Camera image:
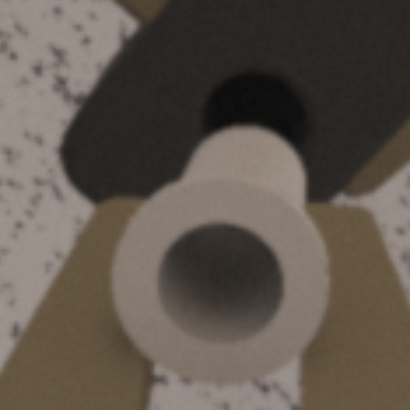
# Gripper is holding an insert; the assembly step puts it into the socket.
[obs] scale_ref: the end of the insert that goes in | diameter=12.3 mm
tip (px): [245, 186]
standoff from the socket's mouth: 22.4 mm
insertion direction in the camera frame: [-0.03, -0.37, 0.93]
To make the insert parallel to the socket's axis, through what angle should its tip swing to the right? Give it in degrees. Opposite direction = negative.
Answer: -1
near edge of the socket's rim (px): [261, 75]
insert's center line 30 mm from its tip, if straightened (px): [228, 304]
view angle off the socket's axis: 16 deg
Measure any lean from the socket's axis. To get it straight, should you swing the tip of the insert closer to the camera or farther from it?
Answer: closer
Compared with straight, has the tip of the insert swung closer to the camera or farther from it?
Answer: farther
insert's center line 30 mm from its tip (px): [224, 270]
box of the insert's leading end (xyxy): [185, 127, 305, 244]
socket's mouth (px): [253, 127]
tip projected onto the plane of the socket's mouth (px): [254, 127]
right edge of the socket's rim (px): [306, 135]
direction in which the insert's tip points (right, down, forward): [-0.02, -0.28, 0.96]
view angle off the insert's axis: 13 deg
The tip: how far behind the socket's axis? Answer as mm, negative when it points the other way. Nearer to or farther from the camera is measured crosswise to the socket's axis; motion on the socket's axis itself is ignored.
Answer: 0.0
